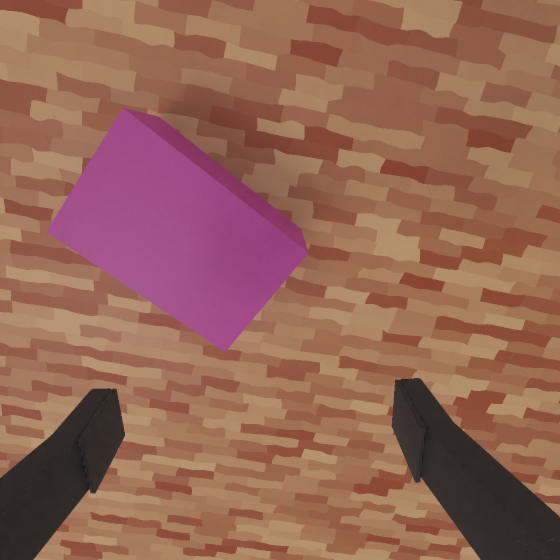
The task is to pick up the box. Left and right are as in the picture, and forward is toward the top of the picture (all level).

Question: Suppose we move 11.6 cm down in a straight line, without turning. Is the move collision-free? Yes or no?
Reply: No
